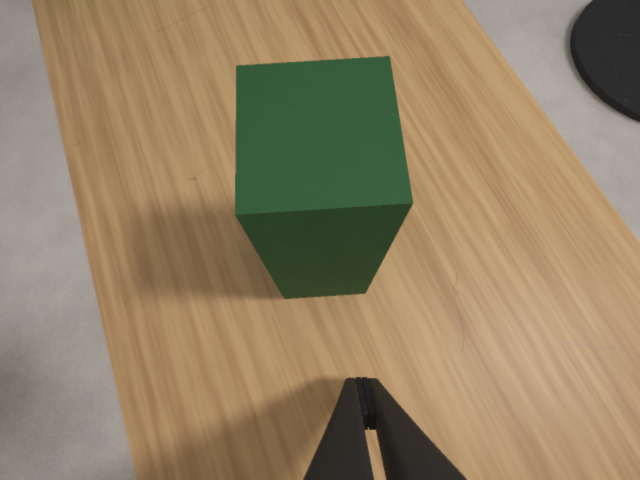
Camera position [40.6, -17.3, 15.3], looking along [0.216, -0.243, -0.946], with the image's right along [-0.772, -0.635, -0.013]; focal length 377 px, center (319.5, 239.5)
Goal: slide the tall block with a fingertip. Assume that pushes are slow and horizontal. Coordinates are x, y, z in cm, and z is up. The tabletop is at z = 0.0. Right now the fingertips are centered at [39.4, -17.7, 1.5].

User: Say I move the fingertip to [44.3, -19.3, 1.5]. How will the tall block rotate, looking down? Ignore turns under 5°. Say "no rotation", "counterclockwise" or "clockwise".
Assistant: clockwise

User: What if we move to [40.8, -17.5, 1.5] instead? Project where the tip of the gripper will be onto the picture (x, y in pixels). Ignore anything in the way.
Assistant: [326, 363]

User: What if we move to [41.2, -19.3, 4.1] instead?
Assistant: [354, 303]
